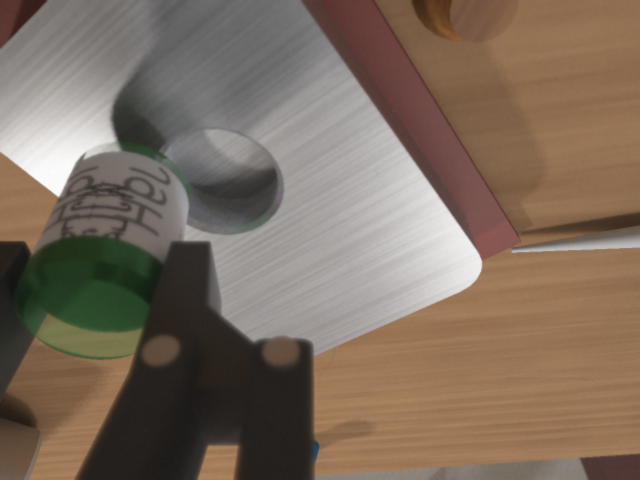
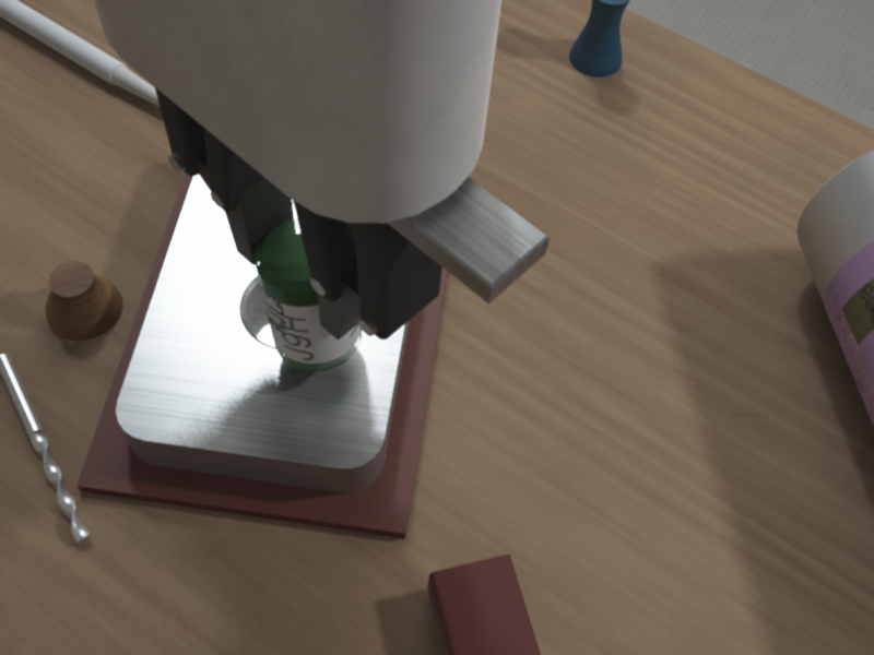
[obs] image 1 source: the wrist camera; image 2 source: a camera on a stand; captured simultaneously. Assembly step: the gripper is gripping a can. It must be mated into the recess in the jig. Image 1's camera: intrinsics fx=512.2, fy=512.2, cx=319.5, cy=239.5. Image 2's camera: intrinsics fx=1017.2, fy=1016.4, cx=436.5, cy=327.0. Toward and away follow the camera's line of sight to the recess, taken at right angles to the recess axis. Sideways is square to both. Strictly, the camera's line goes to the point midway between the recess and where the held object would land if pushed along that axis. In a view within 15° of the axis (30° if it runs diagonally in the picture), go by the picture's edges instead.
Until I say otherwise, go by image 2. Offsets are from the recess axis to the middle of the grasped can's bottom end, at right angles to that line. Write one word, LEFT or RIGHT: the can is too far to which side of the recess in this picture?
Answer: RIGHT
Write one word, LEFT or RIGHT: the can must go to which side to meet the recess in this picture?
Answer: LEFT
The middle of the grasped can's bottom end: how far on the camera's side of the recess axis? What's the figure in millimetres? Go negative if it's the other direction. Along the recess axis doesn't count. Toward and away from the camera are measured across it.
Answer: 16
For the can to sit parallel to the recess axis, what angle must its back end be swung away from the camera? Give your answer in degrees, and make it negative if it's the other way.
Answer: -5
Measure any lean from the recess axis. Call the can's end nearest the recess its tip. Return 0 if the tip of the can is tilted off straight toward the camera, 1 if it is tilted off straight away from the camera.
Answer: 0
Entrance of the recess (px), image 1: (218, 185)
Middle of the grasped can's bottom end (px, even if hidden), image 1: (132, 185)
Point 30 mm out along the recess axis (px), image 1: (194, 278)
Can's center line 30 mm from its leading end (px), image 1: (102, 289)
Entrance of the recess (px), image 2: (292, 306)
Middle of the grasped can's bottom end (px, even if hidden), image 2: (318, 338)
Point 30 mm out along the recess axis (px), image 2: (283, 243)
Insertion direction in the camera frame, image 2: [-0.05, 0.53, 0.85]
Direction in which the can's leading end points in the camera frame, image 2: [0.01, 0.59, 0.81]
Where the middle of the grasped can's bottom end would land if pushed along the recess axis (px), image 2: (320, 351)
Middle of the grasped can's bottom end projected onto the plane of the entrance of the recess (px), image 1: (141, 167)
